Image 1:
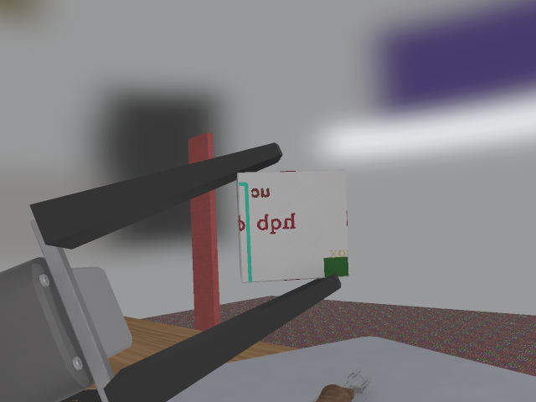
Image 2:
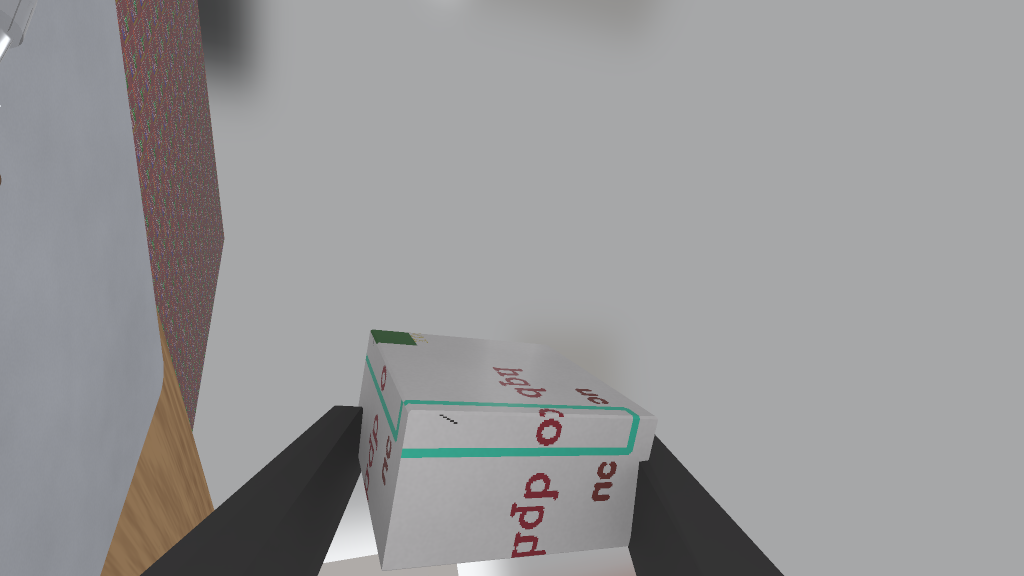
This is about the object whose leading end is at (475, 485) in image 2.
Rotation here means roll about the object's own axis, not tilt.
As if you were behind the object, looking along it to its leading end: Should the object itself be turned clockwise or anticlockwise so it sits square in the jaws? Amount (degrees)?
Clockwise, 21°
